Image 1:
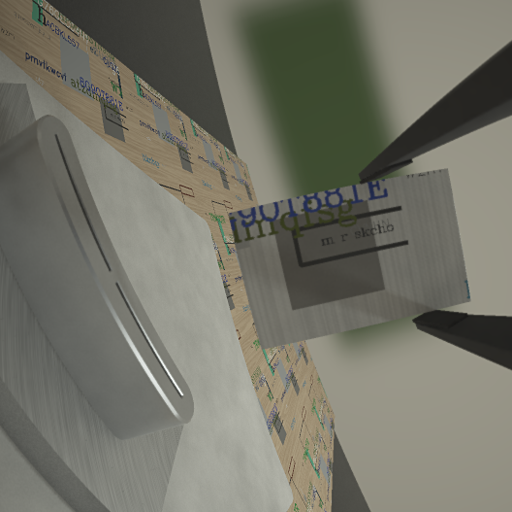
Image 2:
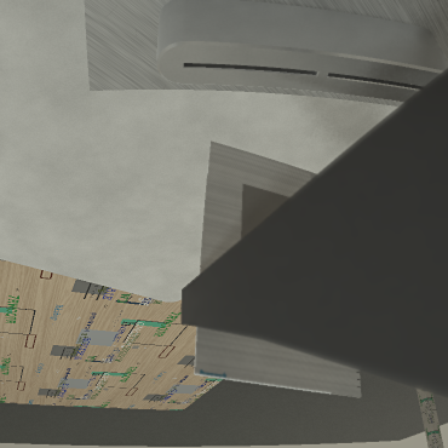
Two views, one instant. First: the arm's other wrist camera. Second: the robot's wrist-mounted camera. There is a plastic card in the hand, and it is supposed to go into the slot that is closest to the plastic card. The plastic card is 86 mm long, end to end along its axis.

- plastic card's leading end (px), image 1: (243, 282)
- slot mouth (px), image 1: (149, 343)
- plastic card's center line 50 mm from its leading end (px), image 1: (371, 254)
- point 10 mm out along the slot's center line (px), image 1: (169, 336)
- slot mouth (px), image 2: (252, 68)
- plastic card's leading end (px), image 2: (279, 162)
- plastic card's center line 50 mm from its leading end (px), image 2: (281, 278)
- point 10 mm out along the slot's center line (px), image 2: (254, 83)
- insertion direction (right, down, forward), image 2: [-0.13, -0.93, 0.35]
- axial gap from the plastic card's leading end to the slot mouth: 45.2 mm
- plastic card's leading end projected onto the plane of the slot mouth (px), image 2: (265, 84)
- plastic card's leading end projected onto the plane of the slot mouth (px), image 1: (147, 318)
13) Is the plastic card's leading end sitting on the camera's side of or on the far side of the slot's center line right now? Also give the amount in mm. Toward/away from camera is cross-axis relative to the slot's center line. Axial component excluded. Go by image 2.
far side, 10.0 mm
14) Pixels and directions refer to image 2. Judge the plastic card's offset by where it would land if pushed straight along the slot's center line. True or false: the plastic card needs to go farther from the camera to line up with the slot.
False
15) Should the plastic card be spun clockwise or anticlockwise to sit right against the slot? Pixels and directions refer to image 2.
anticlockwise
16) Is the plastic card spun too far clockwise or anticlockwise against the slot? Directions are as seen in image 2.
clockwise
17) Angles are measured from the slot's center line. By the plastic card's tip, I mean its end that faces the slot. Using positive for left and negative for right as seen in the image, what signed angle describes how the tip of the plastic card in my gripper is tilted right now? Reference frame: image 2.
-6°
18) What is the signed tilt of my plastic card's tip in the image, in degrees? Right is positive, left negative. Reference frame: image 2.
6°
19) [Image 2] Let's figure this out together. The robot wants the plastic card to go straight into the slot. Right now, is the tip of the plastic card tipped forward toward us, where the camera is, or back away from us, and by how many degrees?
Back away from us, 2 degrees.
